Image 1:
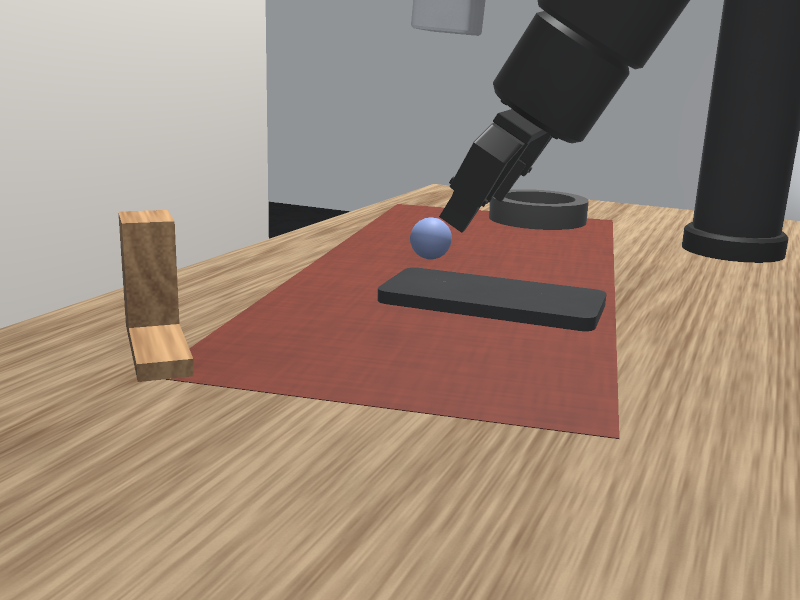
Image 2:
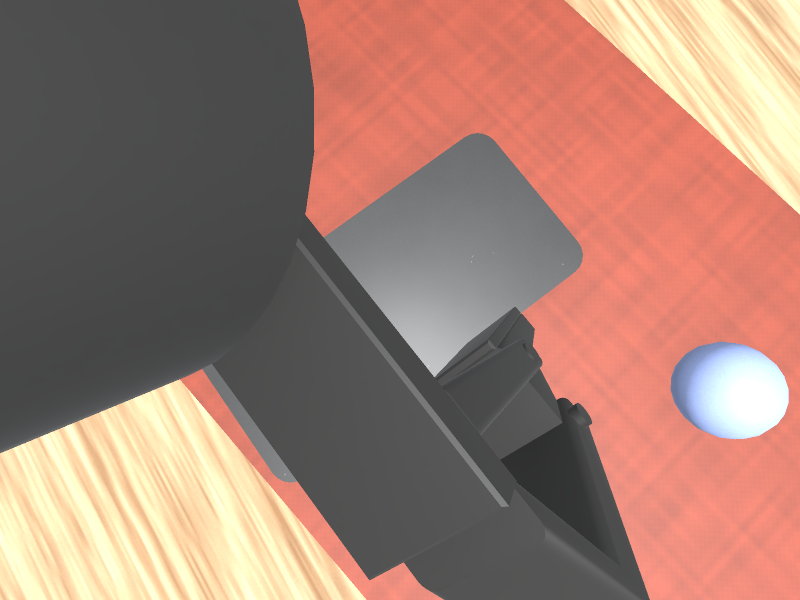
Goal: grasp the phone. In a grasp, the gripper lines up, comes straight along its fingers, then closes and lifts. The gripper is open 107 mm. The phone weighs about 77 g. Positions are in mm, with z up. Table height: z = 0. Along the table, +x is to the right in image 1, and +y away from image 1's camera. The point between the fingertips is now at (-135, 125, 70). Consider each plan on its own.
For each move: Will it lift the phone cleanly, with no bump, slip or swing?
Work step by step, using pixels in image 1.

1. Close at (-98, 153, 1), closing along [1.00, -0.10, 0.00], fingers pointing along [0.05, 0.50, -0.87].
Open fingertips: (441, 294) and (592, 303)
Their height above the table: 1 mm
Way in: a finger hits the phone at (437, 288).
Answer: No.

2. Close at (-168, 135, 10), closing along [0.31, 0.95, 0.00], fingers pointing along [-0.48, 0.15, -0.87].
Open fingertips: (395, 311) and (440, 271)
Their height above the table: 10 mm
Way in: a finger hits the phone at (452, 273).
Answer: No.

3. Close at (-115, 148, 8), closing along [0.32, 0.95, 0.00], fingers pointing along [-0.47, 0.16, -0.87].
Open fingertips: (476, 310) and (510, 272)
Their height above the table: 8 mm
Way in: clear.
The fingers overlap it by 6 mm from their tips.
Width at the pads: 71 mm
Once gripped, the pads press on it head-on.
Weight: about 77 g
Center of mass: (492, 296)
The pads can hold that.
Answer: Yes.
